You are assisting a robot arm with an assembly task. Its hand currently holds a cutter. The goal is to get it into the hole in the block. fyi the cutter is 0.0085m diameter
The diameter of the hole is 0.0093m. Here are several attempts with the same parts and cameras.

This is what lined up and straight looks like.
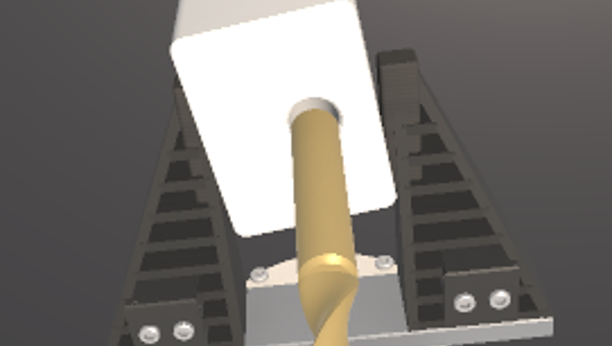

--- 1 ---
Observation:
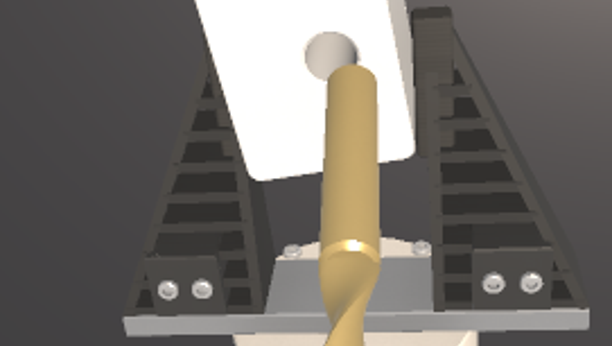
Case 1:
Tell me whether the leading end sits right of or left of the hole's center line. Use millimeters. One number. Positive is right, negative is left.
4
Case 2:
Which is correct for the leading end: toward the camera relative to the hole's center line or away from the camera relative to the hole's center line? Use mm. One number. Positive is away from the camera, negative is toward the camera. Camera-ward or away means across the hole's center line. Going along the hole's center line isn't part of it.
1
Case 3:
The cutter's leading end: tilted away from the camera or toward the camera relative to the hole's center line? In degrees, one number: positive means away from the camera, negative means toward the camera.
-12
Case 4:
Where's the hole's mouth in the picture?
(330, 59)
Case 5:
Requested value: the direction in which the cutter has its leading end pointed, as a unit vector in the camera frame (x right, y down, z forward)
[0.05, -0.71, 0.70]

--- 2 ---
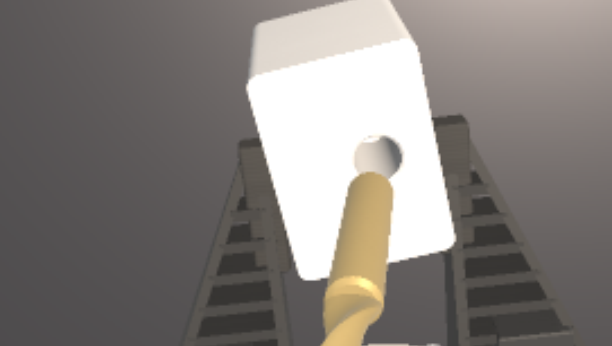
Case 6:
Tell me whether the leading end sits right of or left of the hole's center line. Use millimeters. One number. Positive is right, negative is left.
-3
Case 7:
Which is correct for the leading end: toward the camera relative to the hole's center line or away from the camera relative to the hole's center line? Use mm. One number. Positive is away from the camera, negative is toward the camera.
3
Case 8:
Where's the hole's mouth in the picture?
(377, 160)
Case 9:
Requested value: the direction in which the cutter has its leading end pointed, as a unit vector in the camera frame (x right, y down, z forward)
[0.13, -0.40, 0.91]

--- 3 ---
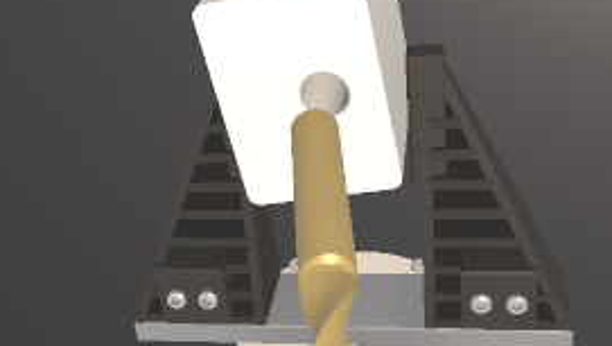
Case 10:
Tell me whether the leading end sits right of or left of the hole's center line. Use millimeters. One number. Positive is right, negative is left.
0
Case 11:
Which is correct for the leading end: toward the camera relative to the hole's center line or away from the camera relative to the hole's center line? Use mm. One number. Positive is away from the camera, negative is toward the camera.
0
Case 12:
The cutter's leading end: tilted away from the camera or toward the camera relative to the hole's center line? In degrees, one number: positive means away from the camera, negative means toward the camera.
0
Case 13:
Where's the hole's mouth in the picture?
(323, 97)
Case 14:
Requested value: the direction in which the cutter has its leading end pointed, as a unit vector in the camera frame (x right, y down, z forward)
[-0.03, -0.59, 0.81]

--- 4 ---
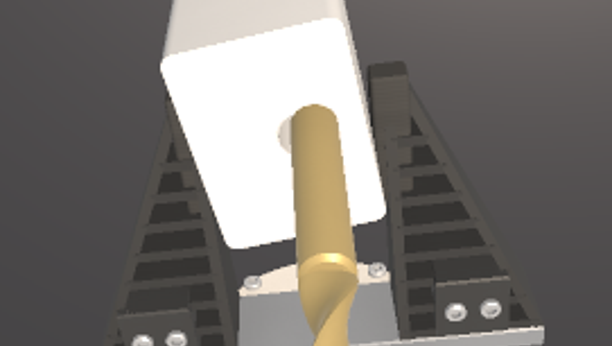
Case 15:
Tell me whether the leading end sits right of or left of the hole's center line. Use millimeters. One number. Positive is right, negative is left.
2
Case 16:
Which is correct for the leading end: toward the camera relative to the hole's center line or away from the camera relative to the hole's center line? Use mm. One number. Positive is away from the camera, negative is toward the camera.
-4
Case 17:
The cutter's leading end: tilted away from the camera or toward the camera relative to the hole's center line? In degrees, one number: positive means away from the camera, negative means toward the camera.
-1
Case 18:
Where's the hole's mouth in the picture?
(304, 137)
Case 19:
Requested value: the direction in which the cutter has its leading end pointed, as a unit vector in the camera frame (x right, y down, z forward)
[-0.03, -0.60, 0.80]
